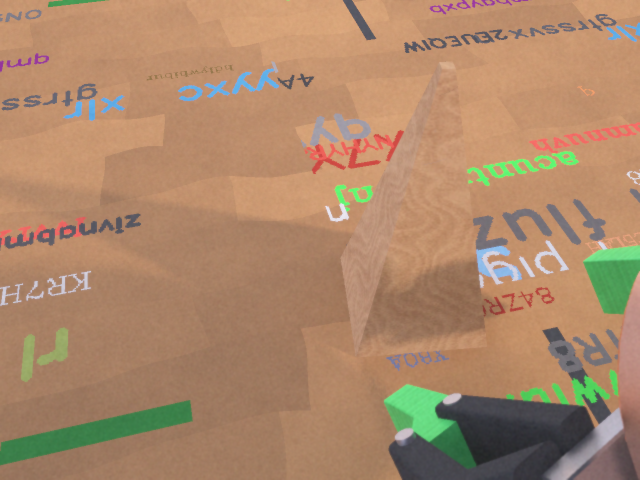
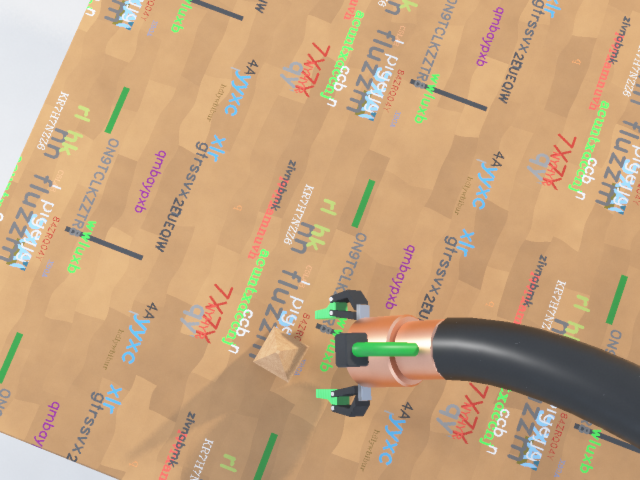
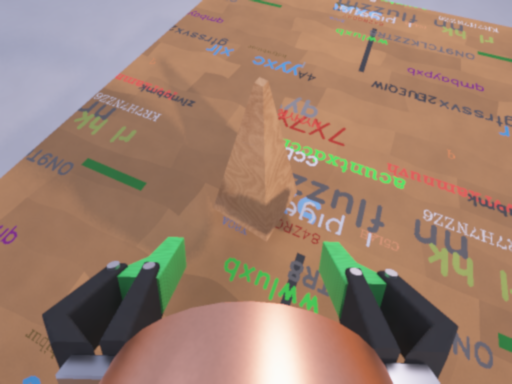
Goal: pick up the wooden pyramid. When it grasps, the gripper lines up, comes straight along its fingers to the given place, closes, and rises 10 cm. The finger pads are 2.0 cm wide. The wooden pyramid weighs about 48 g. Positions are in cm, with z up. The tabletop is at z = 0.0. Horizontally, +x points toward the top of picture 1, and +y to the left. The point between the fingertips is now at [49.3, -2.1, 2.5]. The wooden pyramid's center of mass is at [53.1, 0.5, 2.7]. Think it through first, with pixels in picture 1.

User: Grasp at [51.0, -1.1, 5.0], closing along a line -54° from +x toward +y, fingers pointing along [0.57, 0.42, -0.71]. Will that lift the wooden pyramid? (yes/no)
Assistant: Open fingertips: [386, 315] and [568, 201]
Their height above the table: 5.0 cm
Way in: clear.
Between the pads: nothing. They close 0.4 cm short of it.
Answer: no
